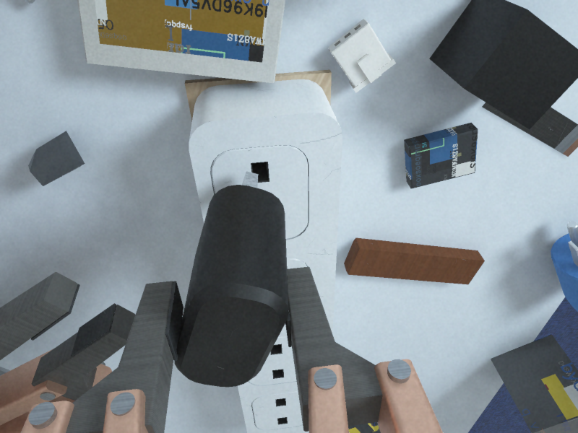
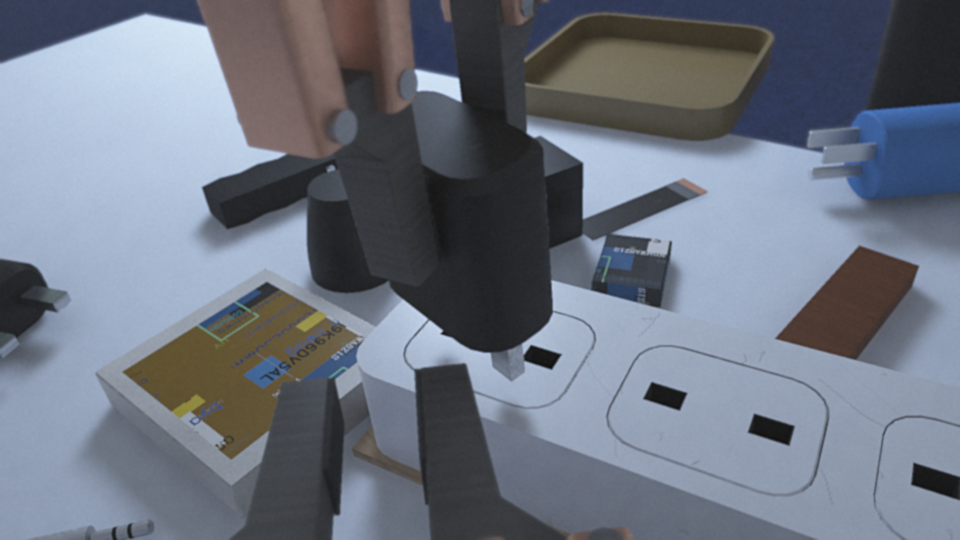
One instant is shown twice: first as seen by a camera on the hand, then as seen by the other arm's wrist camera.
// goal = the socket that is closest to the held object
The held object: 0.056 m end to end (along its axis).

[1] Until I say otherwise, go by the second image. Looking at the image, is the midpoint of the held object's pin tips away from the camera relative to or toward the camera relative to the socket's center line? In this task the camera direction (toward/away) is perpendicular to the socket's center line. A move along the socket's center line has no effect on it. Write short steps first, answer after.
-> The second image: leading end at (476, 346), socket at (499, 343)
The first image: leading end at (241, 205), socket at (262, 198)
Let g be the gap along the axis, d the offset away from the second image's camera, and s the offset to the right in the second image
s ≈ -5.4 mm
In the second image it looks -0.1 mm out along the axis: 0.74 g + 0.67 d + 0.01 s = -0.1
In the first image it looks 1.5 mm out along the axis: 0.59 g - 0.42 d + 0.7 s = 1.5
Solving: g = 5.0 mm, d = -5.6 mm
Answer: Toward

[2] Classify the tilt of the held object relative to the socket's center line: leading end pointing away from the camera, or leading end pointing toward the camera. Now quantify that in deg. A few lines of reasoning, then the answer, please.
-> If it were straight, the held object would be seen about 48° from end-on
It's seen about 44° from end-on
Its tail end leans 48 - 44 = 4° toward the camera, so its leading end points away from the camera
Answer: Away, 4 degrees

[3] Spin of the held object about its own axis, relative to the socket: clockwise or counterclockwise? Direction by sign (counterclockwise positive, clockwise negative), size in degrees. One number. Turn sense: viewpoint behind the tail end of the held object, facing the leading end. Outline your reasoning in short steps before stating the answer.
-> Across its leading end, its midline runs from (469, 350) to (483, 341)
Matched to the socket, that would run from (472, 351) to (480, 340)
So it's rolled about 21° clockwise
Answer: -21

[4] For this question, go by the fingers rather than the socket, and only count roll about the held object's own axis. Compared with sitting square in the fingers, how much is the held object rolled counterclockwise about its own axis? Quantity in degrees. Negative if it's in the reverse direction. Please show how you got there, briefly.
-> Across its leading end, its midline runs from (469, 350) to (483, 341)
Square in the fingers, that would run from (472, 351) to (480, 340)
So it's rolled about 21° clockwise
Answer: -21

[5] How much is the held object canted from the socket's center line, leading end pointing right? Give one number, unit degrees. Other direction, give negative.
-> 2

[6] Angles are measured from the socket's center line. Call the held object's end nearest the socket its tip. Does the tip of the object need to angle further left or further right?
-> Further left

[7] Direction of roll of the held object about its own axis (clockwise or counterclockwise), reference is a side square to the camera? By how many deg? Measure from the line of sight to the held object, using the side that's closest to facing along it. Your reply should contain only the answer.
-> Counterclockwise, 34 degrees

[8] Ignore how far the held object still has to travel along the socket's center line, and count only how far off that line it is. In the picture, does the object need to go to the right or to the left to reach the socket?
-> It needs to go to the right.

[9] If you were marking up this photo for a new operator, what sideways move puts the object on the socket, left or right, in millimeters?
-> Right, 5.4 mm
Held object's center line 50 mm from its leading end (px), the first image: (229, 325)
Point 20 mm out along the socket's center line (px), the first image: (266, 235)
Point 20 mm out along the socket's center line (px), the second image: (494, 277)
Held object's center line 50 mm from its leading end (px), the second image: (446, 160)
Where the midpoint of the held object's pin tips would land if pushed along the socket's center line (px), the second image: (478, 361)
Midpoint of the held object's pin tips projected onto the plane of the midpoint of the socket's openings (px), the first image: (240, 196)
